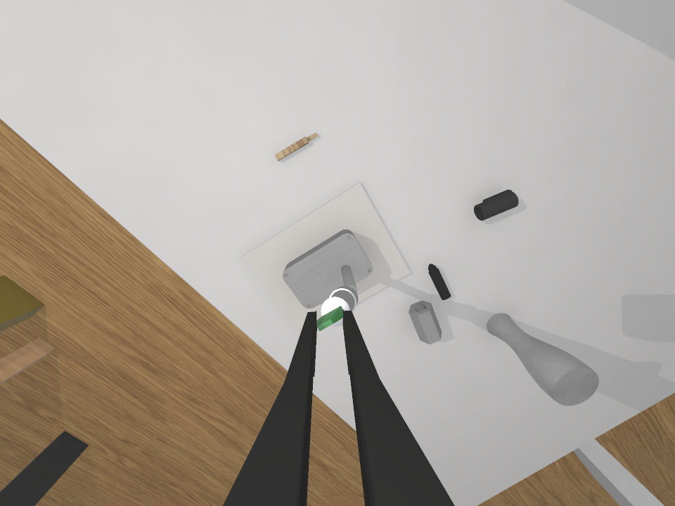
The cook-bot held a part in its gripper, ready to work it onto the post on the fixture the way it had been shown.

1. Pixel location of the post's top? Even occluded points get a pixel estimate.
[351, 290]
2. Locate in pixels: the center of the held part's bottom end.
[345, 298]
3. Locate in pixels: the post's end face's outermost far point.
[352, 296]
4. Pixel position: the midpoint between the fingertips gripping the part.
[329, 318]
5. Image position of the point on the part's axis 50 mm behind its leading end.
[333, 313]
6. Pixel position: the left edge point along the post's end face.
[345, 292]
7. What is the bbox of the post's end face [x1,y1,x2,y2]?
[345, 285, 357, 296]
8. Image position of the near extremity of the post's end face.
[350, 285]
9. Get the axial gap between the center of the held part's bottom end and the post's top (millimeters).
14.8 mm
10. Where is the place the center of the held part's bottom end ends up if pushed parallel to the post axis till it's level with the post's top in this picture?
[343, 290]
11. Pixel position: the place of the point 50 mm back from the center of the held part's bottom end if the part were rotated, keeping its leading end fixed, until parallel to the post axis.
[351, 335]
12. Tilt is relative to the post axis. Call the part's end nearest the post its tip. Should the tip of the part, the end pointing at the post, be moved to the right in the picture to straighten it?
No
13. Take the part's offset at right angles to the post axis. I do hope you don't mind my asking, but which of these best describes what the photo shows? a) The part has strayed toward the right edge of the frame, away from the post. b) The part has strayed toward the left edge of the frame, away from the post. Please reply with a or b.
b
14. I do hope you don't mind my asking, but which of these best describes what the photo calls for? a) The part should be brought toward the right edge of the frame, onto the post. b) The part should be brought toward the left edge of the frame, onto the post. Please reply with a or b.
a
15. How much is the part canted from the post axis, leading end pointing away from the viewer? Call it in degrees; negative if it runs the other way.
+18
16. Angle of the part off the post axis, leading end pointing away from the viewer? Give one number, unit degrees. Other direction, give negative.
+18
